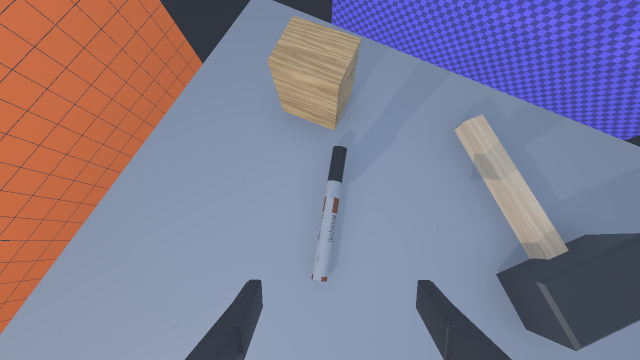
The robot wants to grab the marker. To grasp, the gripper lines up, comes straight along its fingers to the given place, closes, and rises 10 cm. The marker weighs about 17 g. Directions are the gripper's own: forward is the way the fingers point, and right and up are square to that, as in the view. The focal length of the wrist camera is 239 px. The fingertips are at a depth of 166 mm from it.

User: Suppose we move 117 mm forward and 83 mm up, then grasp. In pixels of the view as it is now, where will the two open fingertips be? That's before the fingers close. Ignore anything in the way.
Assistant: (284, 159) and (380, 158)

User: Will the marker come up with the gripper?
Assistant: Yes
